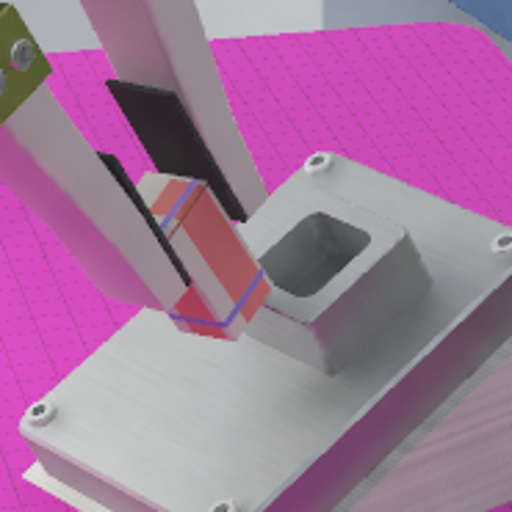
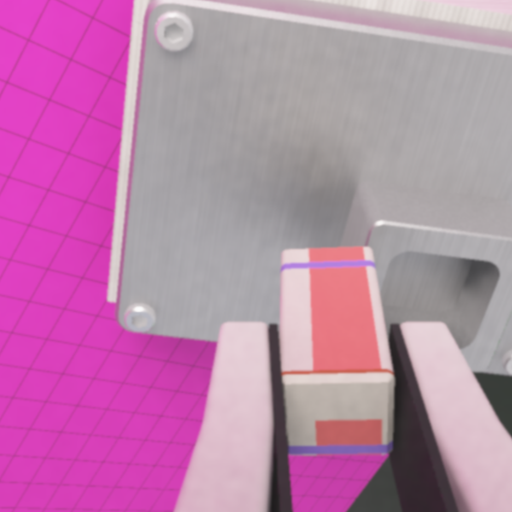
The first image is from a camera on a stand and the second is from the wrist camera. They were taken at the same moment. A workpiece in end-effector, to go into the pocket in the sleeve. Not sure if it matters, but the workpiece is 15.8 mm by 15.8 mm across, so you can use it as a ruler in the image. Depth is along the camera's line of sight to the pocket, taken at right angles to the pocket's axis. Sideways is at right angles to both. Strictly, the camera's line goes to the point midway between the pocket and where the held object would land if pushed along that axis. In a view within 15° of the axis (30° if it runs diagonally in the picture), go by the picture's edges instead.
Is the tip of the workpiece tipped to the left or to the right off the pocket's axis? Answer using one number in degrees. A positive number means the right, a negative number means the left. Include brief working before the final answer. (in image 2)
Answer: Tip at (327, 282)
30 mm back along its center line: (335, 402)
If it were straight, that would be at (351, 401)
The difference has a component of 15.5 px to the left
At about 6.88 px/mm, that's 15.5 / 6.88 = 2.3 mm
Its tail end leans asin(2.3 / 30) = 4° that way, so its tip points to the right
So: 4

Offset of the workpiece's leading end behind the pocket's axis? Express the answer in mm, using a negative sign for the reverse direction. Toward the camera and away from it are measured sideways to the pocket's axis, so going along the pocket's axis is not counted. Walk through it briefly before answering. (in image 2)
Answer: Image 2: tip at (327, 282), pocket at (433, 302)
Image 1: tip at (227, 310), pocket at (310, 254)
Let g be the gap along the axis, d the offset away from image 2's camera, and s the offset to the right in image 2
s ≈ -17.2 mm
In image 2 it looks -9.6 mm out along the axis: 0.63 g + 0.77 d + 0.07 s = -9.6
In image 1 it looks -2.4 mm out along the axis: 0.8 g - 0.36 d + 0.48 s = -2.4
Solving: g = 1.8 mm, d = -12.3 mm
So: -12.3

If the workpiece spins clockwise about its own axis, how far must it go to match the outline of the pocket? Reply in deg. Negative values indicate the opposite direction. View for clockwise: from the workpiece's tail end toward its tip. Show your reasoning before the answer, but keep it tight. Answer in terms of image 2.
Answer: Across its tip, its midline runs from (288, 283) to (367, 281)
Matched to the pocket, that would run from (288, 276) to (365, 288)
So it's rolled about 14° anticlockwise
So: 14

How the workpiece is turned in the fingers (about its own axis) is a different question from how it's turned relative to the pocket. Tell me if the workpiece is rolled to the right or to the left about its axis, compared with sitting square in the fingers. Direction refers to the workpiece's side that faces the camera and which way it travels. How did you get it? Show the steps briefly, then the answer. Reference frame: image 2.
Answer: Across its tip, its midline runs from (288, 283) to (367, 281)
Square in the fingers, that would run from (288, 281) to (366, 283)
So it's rolled about 5° to the left
So: Left

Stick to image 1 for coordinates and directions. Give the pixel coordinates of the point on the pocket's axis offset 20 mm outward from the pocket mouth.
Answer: (273, 185)

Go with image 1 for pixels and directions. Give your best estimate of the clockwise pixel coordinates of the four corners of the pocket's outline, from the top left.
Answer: (244, 271), (314, 208), (377, 236), (307, 301)

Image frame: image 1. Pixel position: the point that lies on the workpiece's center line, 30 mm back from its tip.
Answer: (162, 213)

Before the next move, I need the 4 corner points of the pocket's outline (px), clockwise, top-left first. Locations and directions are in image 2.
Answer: (393, 248), (505, 263), (469, 351), (365, 339)

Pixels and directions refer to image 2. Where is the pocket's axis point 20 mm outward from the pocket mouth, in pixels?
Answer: (462, 375)

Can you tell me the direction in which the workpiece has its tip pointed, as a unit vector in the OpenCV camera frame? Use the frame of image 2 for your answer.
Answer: [0.06, -0.51, 0.86]

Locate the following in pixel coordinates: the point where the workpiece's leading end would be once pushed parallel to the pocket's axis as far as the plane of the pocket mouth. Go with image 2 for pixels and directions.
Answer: (326, 277)

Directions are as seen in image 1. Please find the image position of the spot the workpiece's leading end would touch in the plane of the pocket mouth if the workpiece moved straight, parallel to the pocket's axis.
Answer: (231, 315)

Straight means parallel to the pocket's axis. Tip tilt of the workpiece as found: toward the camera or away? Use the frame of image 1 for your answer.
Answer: As found, the tip is tilted 3° away from the camera.
